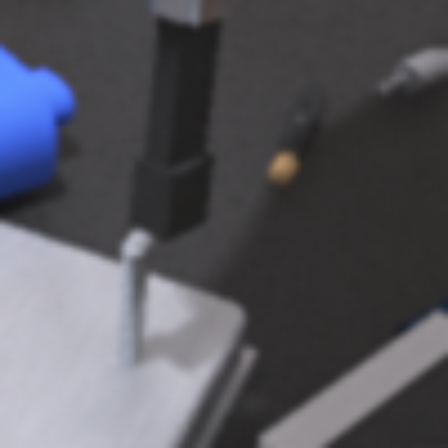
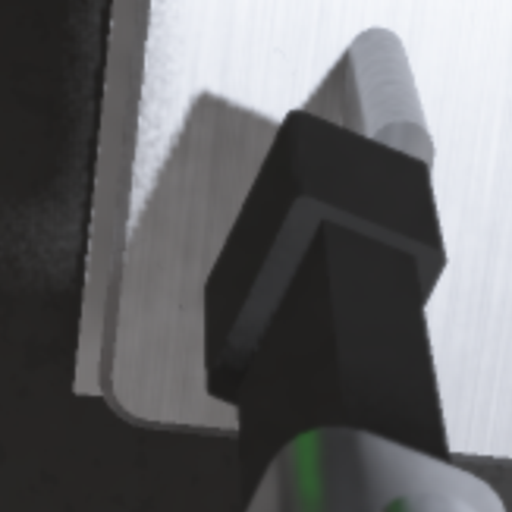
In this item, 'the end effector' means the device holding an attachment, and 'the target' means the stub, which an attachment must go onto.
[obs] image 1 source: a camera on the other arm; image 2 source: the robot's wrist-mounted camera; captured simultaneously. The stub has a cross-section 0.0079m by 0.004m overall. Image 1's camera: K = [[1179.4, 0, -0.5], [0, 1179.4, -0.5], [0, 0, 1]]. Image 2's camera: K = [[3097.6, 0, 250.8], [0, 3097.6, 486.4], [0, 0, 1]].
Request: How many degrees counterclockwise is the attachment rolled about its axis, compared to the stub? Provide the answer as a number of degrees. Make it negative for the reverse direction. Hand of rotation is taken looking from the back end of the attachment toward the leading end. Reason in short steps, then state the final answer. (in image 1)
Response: Across its leading end, its midline runs from (148, 214) to (187, 233)
Matched to the stub, that would run from (145, 216) to (190, 230)
So it's rolled about 17° clockwise
Answer: -17
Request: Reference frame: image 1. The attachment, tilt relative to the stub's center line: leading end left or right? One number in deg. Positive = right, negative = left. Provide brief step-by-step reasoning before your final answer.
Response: Leading end at (167, 223)
30 mm back along its center line: (183, 76)
If it were straight, that would be at (179, 85)
The difference has a component of 3.8 px right
At about 5.65 px/mm, that's 3.8 / 5.65 = 0.7 mm
Its back end leans asin(0.7 / 30) = 1° that way, so its leading end points left
Answer: -1
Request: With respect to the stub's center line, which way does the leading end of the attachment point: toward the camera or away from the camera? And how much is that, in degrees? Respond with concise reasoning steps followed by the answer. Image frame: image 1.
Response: If it were straight, the attachment would be seen about 54° from end-on
It's seen about 61° from end-on
Its back end leans 61 - 54 = 7° away from the camera, so its leading end points toward the camera
Answer: 7 degrees toward
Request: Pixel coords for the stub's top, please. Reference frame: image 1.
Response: (137, 243)
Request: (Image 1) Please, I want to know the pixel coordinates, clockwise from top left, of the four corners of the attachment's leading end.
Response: (126, 224), (170, 203), (208, 222), (164, 244)
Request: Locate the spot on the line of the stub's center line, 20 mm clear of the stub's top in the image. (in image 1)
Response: (144, 155)
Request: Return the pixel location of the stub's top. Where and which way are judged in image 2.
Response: (397, 183)
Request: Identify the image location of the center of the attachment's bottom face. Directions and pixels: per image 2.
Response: (315, 228)
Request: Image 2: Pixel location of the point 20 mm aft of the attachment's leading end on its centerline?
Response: (329, 370)
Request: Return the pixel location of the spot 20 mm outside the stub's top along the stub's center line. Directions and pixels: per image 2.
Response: (418, 273)
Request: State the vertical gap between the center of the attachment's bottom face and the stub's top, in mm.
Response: 5.2
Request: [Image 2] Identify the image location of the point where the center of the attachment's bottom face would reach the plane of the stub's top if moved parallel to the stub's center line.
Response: (312, 206)
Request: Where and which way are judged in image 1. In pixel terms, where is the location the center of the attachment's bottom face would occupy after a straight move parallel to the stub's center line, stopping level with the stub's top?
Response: (165, 245)
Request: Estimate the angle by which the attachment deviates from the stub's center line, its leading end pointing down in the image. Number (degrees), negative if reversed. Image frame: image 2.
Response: -7
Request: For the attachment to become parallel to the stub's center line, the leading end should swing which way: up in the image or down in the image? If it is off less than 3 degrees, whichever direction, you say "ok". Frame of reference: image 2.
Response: down
